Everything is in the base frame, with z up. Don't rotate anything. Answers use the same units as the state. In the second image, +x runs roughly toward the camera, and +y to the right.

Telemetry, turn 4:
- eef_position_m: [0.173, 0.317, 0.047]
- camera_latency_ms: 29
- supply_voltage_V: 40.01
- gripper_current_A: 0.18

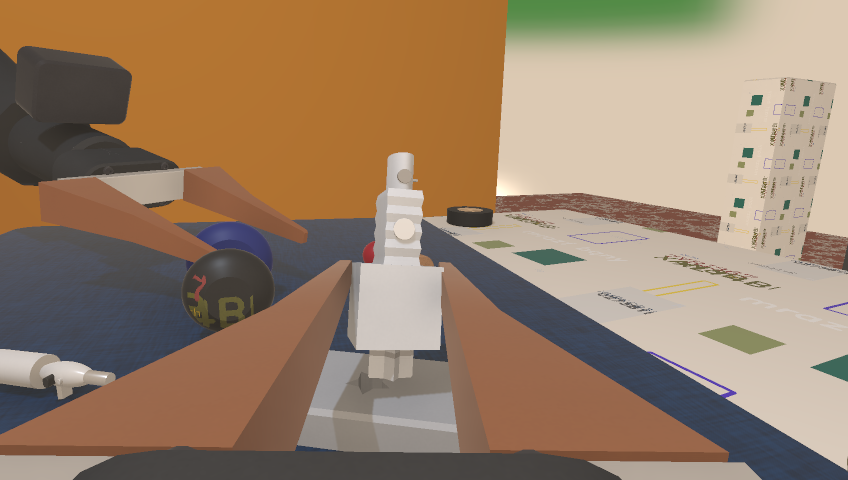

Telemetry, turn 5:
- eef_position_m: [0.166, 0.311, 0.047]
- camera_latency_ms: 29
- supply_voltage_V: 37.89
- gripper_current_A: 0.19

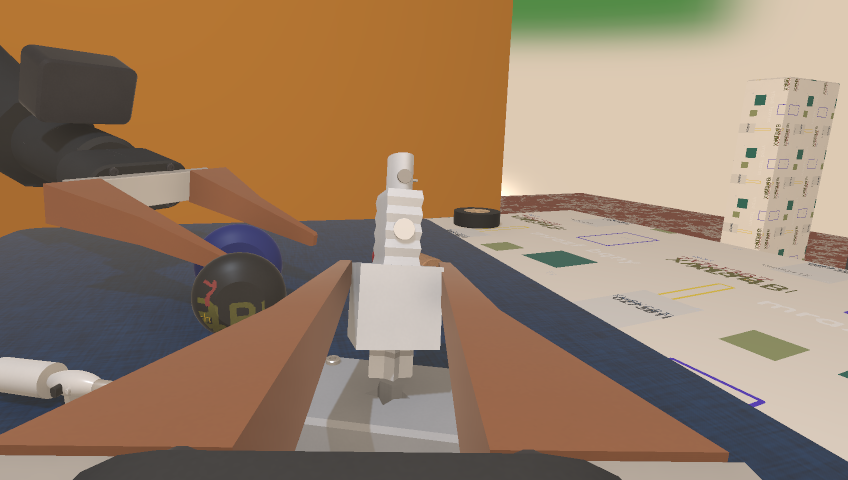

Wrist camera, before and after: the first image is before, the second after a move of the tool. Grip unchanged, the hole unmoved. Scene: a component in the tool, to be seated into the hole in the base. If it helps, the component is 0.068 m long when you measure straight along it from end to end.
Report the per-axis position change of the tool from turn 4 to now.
[-0.007, -0.006, 0.000]
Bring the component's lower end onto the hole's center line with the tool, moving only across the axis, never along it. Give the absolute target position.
[0.166, 0.311, 0.047]
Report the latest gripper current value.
0.19 A
